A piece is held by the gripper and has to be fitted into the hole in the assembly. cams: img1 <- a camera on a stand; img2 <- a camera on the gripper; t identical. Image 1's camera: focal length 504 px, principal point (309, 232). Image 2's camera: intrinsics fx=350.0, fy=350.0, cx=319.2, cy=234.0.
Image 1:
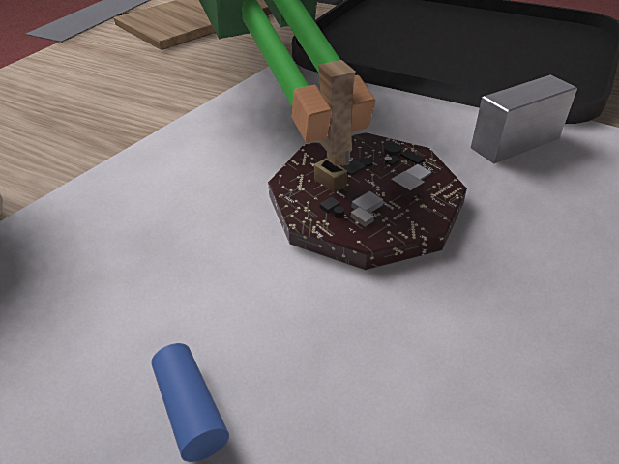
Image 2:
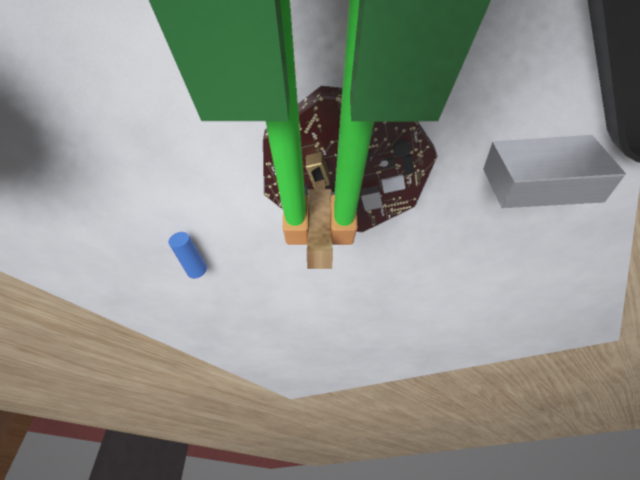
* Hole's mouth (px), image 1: (330, 166)
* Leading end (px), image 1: (335, 160)
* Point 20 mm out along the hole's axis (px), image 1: (331, 125)
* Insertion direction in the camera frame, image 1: [0.02, 0.74, 0.67]
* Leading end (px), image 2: (319, 188)
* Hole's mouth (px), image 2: (318, 176)
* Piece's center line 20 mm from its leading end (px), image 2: (319, 221)
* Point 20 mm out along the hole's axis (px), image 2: (317, 208)
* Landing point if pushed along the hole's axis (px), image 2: (319, 181)
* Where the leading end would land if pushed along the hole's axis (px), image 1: (335, 169)

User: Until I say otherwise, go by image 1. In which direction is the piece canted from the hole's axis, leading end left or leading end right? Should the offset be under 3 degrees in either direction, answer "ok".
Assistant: ok

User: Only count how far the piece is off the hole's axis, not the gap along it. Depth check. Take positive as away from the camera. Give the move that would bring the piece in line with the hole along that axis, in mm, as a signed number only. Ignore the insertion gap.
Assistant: +2

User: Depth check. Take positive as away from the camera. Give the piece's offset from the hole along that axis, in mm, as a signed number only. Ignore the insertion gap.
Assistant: -2

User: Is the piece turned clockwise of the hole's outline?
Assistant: Yes.

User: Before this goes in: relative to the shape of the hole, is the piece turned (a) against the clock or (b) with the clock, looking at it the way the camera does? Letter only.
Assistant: b
